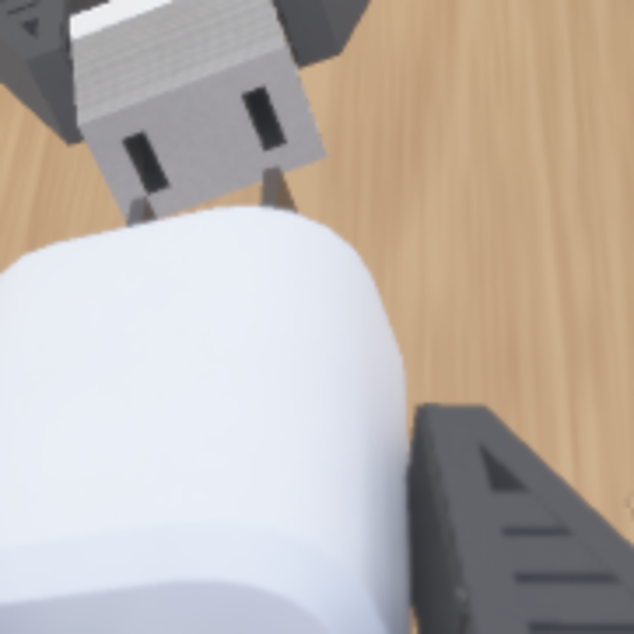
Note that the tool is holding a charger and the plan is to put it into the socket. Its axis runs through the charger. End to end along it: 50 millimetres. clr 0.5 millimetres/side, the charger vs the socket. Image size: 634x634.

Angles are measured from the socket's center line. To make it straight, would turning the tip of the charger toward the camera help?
No

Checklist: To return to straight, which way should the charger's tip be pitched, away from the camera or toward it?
The tip should be pitched 2° away from the camera.

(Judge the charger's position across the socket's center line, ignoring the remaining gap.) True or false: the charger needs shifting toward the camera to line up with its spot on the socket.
False

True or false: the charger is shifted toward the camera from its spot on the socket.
True

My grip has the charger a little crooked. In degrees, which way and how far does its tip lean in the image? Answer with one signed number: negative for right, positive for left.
-12°

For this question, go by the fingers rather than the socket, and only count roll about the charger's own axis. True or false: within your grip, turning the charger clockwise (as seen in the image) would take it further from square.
False

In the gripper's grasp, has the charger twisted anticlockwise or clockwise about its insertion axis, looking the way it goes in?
Anticlockwise
